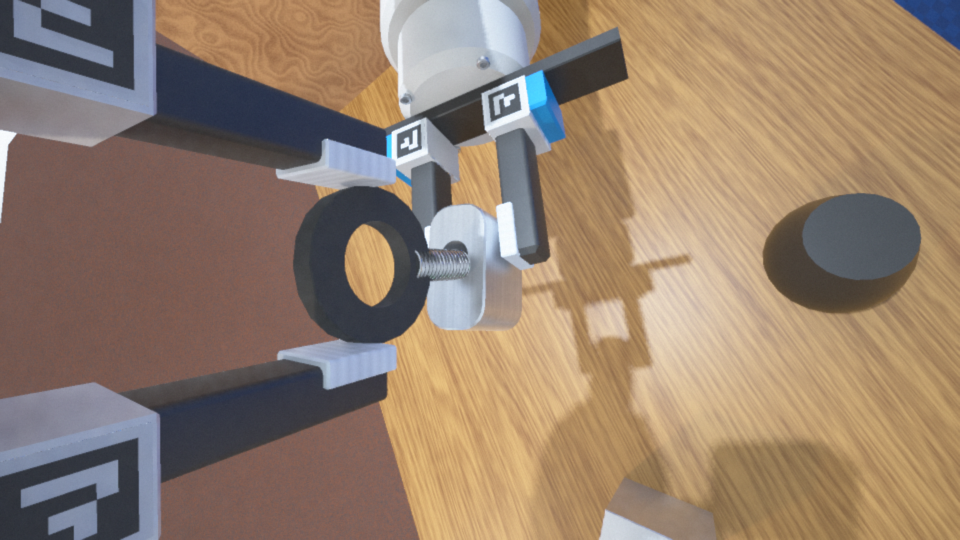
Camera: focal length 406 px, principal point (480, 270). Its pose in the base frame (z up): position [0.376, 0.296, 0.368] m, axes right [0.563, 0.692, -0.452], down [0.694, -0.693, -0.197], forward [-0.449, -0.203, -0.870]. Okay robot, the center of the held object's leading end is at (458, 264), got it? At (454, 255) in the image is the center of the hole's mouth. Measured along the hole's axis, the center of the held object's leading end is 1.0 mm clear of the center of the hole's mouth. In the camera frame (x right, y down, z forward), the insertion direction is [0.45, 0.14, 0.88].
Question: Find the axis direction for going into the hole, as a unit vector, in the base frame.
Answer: [-0.04, 0.03, -1.00]

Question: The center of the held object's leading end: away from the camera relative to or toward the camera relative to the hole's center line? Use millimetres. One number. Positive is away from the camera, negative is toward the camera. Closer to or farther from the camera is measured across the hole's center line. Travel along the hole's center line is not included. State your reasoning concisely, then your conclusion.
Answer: Tip at (458, 264), hole at (454, 255)
Gap along the axis ≈ 1.0 mm
Pushed straight in, it lands at (460, 265)
Its miss has a component of 8.8 px toward the camera
Scale that way ≈ 2.6 px/mm
Offset = 8.8 / 2.6 = 3.4 mm
Final answer: -3.4

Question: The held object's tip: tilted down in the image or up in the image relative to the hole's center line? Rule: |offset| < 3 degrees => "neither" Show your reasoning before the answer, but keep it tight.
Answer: Tip at (458, 264)
50 mm back along its center line: (324, 265)
If it were straight, that would be at (343, 229)
The difference has a component of 40.4 px down in the image
At about 4.6 px/mm, that's 40.4 / 4.6 = 8.8 mm
Its tail end leans asin(8.8 / 50) = 10° that way, so its tip points up in the image
Final answer: Up

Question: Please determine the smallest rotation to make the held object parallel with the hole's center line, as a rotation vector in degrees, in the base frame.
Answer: [-10, -2, 0]

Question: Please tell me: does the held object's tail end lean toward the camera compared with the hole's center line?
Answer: No

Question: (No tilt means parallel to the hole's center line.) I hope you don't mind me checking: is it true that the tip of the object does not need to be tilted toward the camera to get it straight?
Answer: Yes

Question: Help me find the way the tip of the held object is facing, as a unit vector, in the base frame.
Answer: [-0.08, 0.22, -0.97]
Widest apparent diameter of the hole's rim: 31 px
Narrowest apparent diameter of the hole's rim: 26 px
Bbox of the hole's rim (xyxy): [441, 240, 467, 270]
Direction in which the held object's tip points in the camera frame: [0.55, -0.01, 0.84]
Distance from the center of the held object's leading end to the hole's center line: 4.2 mm
